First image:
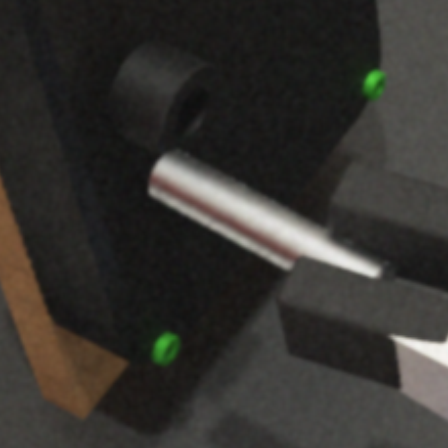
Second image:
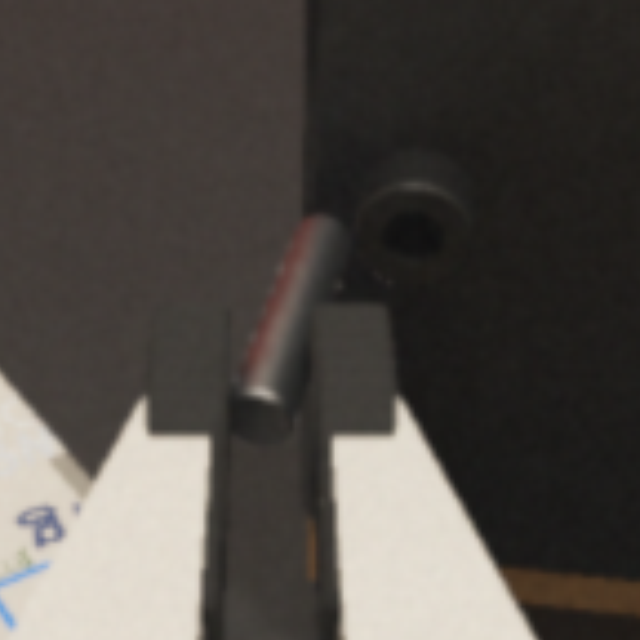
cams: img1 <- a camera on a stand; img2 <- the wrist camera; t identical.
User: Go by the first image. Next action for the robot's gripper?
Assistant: Swing the held cylinder's tail end 2.8 deg up in the image, pivoting on its tip. Move the held cylinder 8.0 mm up in the image and 5.0 mm away from the camera. Then slide it straight in.
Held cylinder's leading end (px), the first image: (164, 172)
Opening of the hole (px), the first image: (192, 112)
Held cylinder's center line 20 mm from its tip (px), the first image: (297, 244)
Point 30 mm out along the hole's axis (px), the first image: (399, 208)
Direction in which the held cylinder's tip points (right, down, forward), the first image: [-0.84, -0.44, 0.32]
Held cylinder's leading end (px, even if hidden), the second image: (322, 240)
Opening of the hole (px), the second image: (412, 237)
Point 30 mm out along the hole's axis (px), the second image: (388, 404)
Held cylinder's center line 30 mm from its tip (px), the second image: (262, 406)
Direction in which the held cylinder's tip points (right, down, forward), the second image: [0.21, -0.50, 0.84]
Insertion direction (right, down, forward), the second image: [0.15, -0.51, 0.85]
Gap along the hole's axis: 2.5 mm
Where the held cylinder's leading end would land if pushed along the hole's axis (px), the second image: (325, 228)
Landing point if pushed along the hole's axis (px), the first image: (147, 164)
